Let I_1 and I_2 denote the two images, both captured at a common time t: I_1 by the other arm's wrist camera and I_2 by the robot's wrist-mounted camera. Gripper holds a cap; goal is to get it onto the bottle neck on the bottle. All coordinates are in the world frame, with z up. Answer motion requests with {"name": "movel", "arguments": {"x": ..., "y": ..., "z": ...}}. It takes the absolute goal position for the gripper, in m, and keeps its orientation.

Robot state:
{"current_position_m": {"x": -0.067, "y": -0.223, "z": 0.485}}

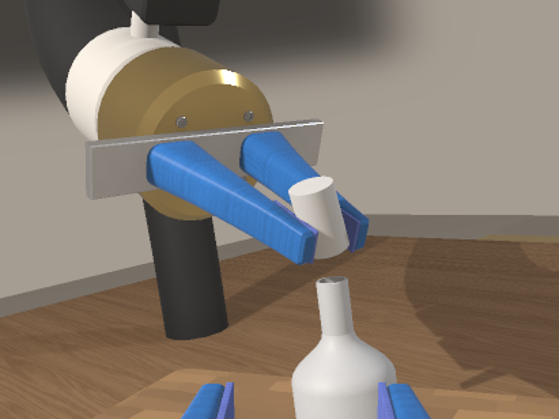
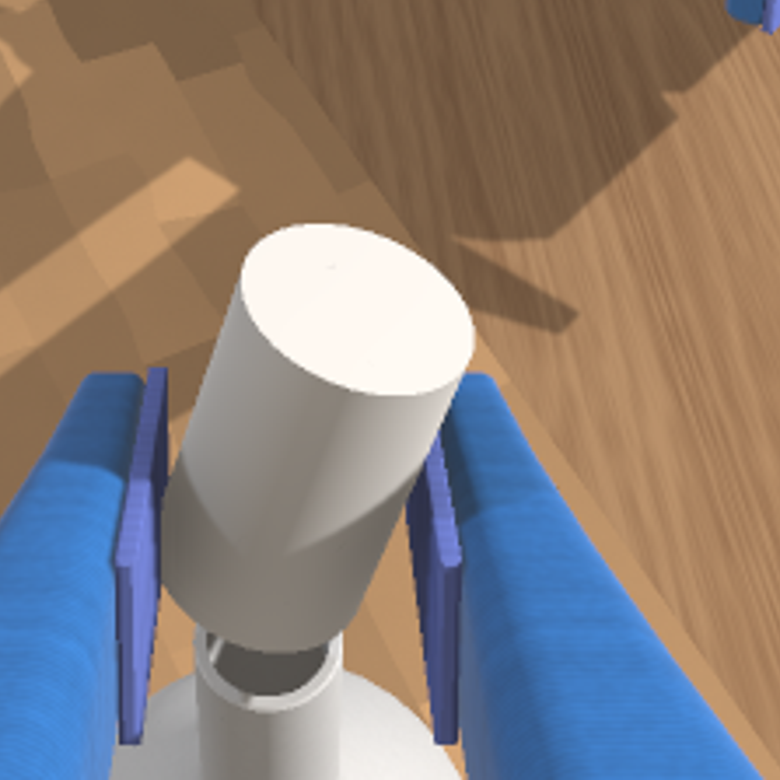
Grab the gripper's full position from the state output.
{"x": -0.067, "y": -0.223, "z": 0.485}
